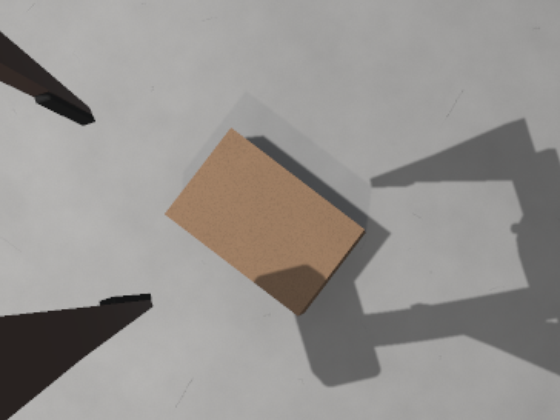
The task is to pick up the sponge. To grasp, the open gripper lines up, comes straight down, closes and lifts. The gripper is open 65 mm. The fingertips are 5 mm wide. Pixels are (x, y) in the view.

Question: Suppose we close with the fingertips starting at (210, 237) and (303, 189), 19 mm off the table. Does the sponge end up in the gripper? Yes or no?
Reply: No
